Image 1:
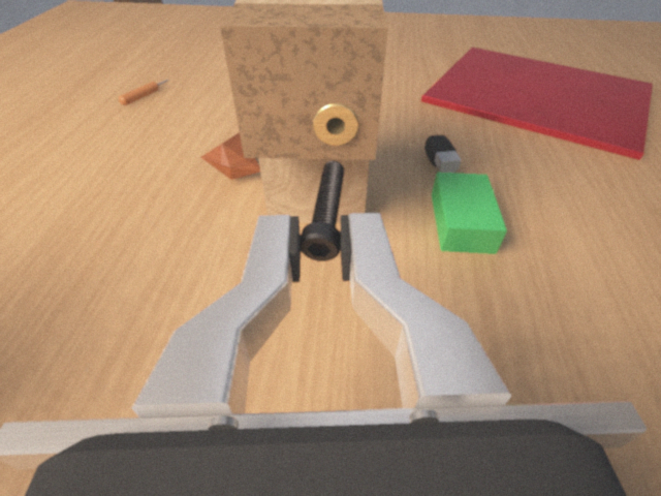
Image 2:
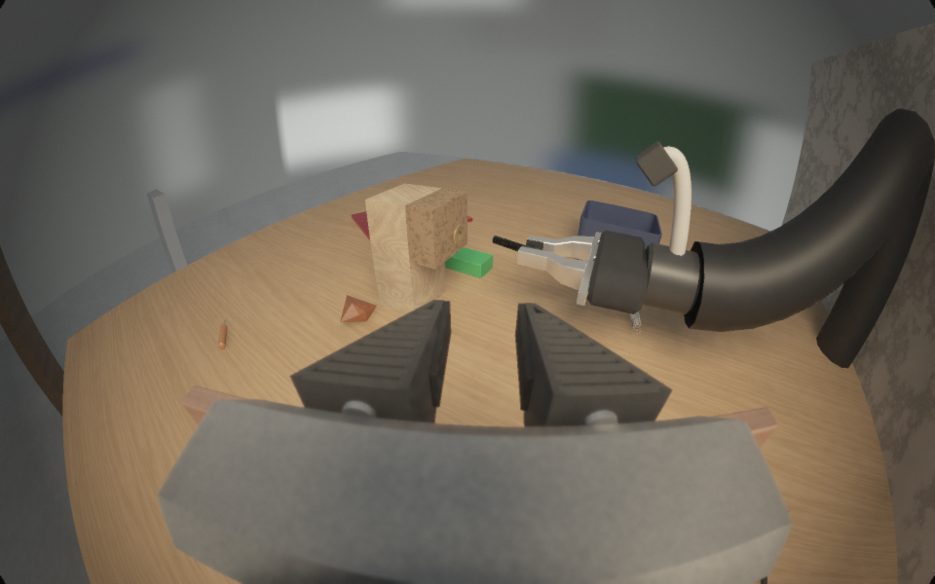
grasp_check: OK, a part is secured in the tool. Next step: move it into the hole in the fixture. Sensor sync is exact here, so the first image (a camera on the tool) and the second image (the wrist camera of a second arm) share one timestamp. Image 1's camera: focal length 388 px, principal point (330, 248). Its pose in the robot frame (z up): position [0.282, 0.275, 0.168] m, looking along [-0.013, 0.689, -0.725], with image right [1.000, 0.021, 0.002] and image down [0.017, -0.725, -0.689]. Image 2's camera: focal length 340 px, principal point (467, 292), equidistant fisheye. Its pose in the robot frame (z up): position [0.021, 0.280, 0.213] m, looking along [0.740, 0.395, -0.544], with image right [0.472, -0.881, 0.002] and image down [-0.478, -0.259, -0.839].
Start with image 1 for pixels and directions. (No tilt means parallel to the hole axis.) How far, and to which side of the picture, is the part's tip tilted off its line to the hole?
6° to the right

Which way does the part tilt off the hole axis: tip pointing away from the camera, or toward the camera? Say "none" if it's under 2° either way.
toward

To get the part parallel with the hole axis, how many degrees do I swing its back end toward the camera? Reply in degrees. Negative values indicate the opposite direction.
3

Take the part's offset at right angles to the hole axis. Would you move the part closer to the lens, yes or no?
No

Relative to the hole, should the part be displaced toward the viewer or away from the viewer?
Away from the viewer
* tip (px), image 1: (333, 169)
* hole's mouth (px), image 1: (335, 126)
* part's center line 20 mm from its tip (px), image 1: (326, 207)
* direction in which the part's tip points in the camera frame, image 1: [0.12, -0.76, 0.64]
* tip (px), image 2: (494, 239)
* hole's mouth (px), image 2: (459, 234)
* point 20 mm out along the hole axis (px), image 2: (478, 238)
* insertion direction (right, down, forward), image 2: [-0.88, -0.26, 0.40]
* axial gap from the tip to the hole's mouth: 36.0 mm
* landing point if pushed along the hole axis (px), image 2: (459, 231)
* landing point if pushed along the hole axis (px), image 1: (335, 119)

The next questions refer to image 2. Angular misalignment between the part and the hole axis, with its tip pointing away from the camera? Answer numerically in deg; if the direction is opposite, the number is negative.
4

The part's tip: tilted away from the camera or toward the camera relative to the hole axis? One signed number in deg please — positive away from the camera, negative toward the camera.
4

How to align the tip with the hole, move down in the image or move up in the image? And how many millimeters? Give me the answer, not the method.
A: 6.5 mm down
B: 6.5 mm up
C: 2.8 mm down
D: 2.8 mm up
C

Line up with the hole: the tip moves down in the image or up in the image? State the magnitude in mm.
2.8 mm down
